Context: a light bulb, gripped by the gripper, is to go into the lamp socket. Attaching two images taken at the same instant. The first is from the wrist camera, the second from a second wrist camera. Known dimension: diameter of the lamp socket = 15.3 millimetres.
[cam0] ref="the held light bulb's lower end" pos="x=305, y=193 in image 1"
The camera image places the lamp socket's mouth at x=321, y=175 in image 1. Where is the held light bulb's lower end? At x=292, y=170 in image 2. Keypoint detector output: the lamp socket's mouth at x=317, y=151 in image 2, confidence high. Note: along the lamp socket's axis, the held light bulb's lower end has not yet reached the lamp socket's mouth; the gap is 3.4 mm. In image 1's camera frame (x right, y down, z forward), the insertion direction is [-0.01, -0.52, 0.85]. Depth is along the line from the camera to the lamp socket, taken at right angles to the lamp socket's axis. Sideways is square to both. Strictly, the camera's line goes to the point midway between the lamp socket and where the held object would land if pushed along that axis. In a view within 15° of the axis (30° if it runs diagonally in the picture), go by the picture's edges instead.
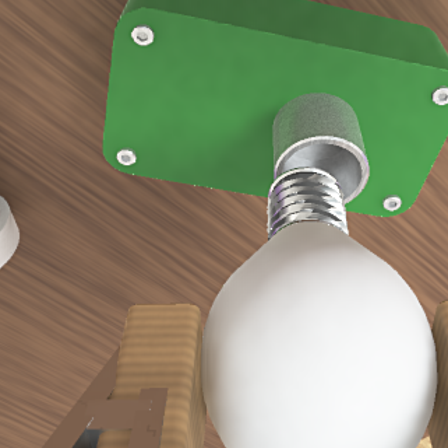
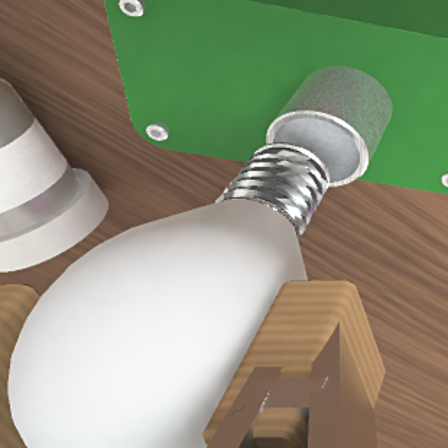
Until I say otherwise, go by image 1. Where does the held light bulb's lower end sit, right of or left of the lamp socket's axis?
Left
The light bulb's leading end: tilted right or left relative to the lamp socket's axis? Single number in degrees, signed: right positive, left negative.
+1
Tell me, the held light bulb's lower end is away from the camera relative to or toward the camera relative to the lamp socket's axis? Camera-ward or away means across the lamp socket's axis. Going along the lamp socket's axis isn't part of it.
Away
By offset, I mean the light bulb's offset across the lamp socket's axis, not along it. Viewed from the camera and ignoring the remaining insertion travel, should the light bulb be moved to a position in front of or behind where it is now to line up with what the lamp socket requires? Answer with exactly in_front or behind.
in_front
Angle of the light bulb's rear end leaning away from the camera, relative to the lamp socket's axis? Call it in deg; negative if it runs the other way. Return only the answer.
0
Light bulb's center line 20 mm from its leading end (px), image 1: x=311, y=282
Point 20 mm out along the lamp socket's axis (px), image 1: x=333, y=259
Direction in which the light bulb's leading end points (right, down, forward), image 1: [0.00, -0.52, 0.85]
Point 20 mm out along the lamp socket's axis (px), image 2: x=263, y=238
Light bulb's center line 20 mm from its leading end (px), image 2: x=230, y=262
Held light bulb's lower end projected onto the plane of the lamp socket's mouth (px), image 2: x=300, y=157
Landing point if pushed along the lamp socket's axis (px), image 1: x=303, y=181
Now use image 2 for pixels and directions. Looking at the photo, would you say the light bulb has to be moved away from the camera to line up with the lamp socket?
No
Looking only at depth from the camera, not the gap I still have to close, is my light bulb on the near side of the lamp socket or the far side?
It's on the far side.
